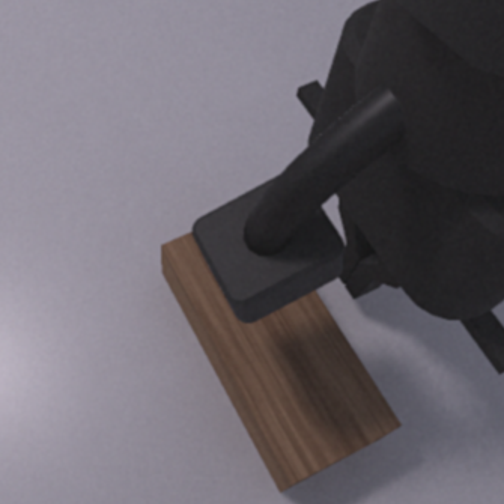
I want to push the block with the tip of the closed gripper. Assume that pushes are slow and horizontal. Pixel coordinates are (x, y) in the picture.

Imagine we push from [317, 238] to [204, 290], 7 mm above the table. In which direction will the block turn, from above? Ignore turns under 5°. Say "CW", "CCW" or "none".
CCW
